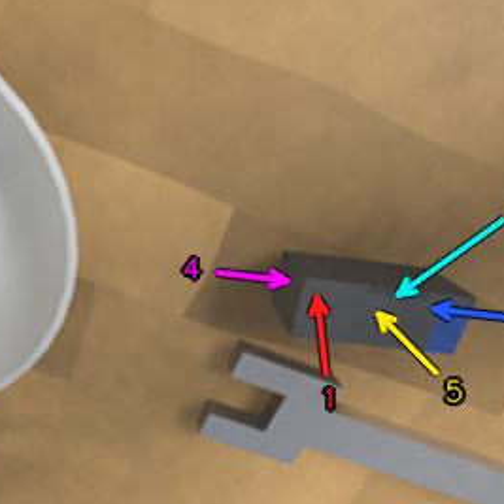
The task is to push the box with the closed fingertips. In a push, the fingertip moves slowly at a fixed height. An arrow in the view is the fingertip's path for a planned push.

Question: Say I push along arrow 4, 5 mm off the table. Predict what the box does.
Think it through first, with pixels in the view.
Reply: The push goes from [218, 272] to [286, 280].
In the view, it goes mostly right.
The center of mass is at [364, 300]. Projected to the push's height, it's at [353, 289].
The push's line passes through the center of mass.
Pushing right, through the center of mass, slides it with almost no turn.
Answer: It slides along with almost no turn.
